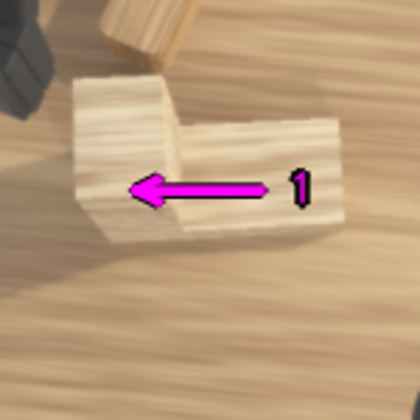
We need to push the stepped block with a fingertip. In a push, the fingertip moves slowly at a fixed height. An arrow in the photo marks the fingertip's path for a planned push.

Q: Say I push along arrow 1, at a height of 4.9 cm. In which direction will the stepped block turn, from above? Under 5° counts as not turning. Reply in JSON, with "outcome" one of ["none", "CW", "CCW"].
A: {"outcome": "CW"}
